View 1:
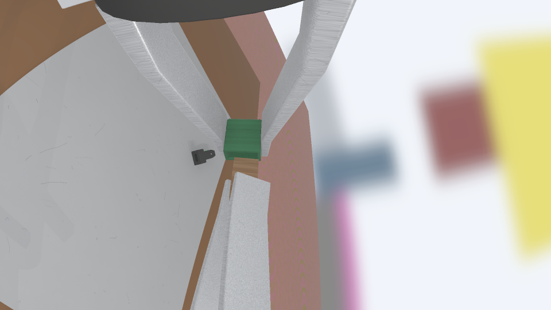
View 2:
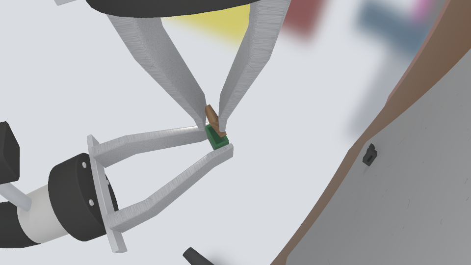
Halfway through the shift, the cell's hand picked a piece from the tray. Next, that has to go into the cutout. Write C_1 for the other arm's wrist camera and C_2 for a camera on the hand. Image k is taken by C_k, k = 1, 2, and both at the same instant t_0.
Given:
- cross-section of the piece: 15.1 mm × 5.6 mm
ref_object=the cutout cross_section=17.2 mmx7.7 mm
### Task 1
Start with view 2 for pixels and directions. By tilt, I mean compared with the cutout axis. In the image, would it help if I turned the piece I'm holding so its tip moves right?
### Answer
No
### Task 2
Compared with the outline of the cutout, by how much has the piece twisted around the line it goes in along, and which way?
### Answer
Clockwise, 5°.
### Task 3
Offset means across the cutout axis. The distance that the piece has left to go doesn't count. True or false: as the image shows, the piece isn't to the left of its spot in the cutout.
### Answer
True
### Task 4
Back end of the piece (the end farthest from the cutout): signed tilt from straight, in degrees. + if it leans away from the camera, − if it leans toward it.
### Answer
-4°
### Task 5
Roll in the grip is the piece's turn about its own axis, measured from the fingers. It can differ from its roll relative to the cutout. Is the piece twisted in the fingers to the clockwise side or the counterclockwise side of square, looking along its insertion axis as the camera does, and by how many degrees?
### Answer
the counterclockwise side, 24 degrees
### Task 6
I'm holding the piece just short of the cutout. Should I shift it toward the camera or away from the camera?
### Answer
I should shift it toward the camera.
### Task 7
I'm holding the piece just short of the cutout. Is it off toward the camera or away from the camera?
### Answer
It's off away from the camera.
